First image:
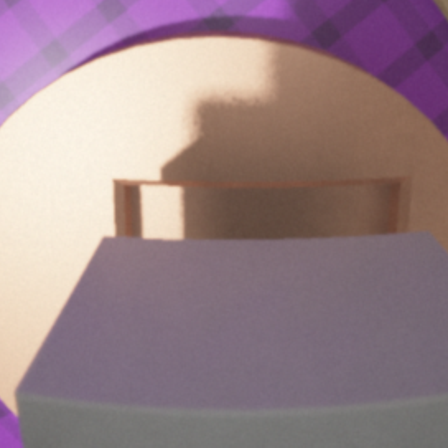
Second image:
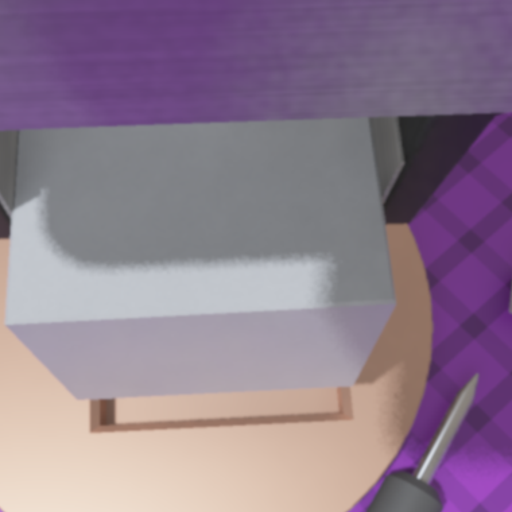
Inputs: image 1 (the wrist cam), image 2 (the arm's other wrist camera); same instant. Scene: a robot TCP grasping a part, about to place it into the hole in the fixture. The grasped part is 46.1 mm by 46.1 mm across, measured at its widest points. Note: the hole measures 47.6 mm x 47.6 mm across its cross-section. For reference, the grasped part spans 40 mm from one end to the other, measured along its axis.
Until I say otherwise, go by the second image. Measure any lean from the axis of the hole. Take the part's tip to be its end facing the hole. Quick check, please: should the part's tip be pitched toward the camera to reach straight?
No
